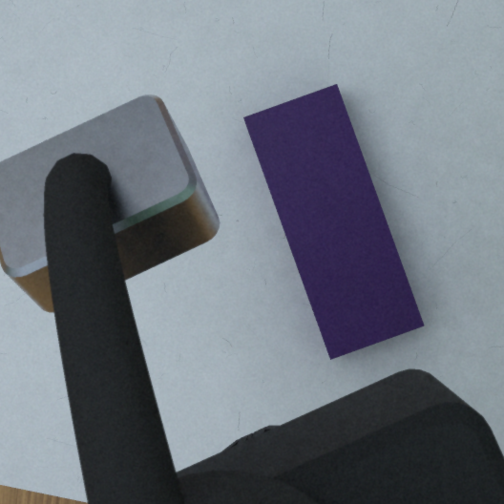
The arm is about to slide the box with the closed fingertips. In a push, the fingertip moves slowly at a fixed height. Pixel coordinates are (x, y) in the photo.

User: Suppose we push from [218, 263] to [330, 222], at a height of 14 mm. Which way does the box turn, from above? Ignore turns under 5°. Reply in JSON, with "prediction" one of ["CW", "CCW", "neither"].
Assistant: {"prediction": "neither"}
